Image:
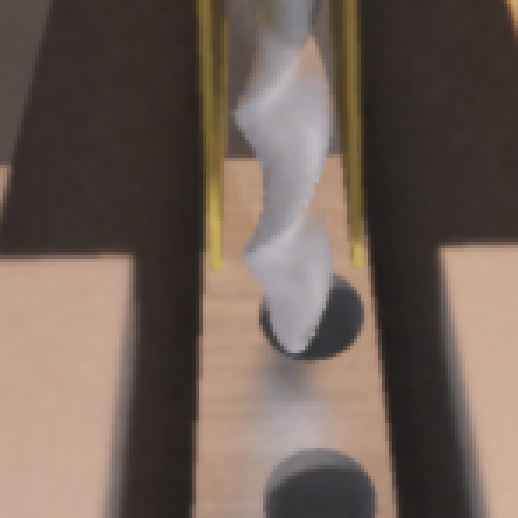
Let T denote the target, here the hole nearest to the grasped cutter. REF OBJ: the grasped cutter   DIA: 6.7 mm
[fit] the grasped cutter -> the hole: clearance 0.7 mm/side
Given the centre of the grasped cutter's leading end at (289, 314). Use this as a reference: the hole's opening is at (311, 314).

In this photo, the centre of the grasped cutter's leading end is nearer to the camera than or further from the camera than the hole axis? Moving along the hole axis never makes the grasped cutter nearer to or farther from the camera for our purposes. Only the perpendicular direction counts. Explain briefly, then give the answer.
Leading end at (289, 314), hole at (311, 314)
Gap along the axis ≈ 3.5 mm
Pushed straight in, it lands at (289, 340)
Its miss has a component of 25.3 px nearer to the camera
Scale that way ≈ 11.52 px/mm
Offset = 25.3 / 11.52 = 2.2 mm
Final answer: nearer

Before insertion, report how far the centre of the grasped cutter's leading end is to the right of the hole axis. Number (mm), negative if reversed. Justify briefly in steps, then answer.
Leading end at (289, 314), hole at (311, 314)
Gap along the axis ≈ 3.5 mm
Pushed straight in, it lands at (289, 340)
Its miss has a component of 22.1 px to the left
Scale that way ≈ 13.03 px/mm
Offset = 22.1 / 13.03 = 1.7 mm
Final answer: -1.7

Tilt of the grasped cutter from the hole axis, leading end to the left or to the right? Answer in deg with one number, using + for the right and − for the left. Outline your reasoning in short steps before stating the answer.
Leading end at (289, 314)
30 mm back along its center line: (279, 59)
If it were straight, that would be at (280, 56)
The difference has a component of 0.4 px to the left
At about 15.23 px/mm, that's 0.4 / 15.23 = 0.0 mm
Its tail end leans asin(0.0 / 30) = 0° that way
Final answer: 0
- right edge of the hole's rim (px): (364, 313)
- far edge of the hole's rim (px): (309, 268)
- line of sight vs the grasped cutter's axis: 32°
